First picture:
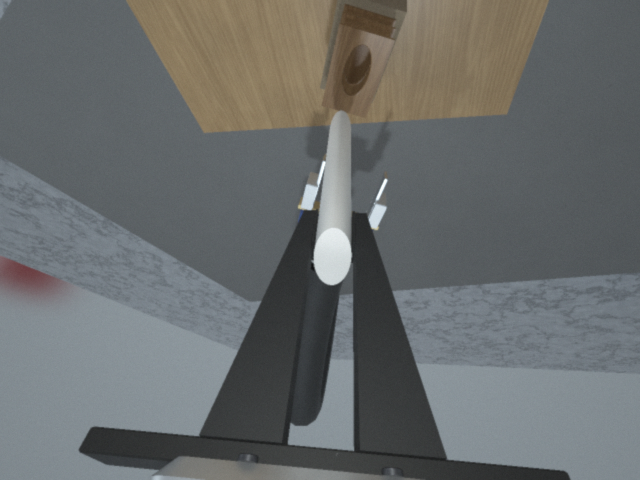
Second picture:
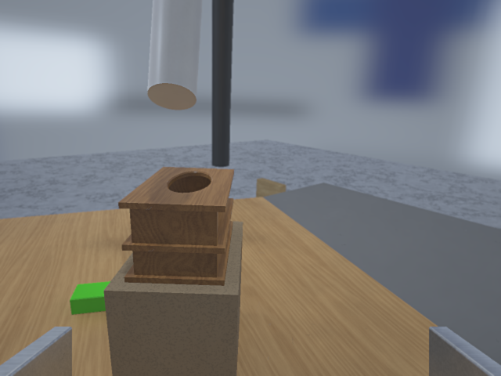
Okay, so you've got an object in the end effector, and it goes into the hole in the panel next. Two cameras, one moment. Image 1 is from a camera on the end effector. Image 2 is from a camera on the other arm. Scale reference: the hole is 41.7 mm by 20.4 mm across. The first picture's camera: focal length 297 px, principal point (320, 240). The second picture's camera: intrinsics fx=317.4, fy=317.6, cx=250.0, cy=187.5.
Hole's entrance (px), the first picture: (356, 72)
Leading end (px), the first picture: (340, 134)
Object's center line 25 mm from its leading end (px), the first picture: (339, 148)
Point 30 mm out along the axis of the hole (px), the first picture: (352, 93)
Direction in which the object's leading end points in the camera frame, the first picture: [0.08, -0.68, 0.73]
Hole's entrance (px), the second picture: (190, 180)
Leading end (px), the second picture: (172, 98)
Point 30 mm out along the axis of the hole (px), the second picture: (189, 120)
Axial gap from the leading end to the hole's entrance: 40.1 mm
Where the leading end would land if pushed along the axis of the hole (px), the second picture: (175, 199)
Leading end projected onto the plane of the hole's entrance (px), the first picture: (345, 106)

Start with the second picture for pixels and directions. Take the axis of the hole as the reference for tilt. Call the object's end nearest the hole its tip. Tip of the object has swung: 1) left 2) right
1

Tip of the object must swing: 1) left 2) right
2

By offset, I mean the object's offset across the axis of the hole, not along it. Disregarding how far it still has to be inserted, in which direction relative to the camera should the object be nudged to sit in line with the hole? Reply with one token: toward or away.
away

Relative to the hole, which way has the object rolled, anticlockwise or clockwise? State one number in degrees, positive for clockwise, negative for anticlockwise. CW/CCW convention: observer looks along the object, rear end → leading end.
-12

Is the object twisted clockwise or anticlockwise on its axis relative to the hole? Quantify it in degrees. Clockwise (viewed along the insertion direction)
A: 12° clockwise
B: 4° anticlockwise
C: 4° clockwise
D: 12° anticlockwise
D

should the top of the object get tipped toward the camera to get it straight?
yes

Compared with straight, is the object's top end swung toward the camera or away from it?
The top end is swung away from the camera.

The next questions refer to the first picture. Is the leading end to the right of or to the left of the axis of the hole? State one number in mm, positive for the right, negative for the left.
-4.0

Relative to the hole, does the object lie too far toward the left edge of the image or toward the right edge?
It lies too far toward the left edge.
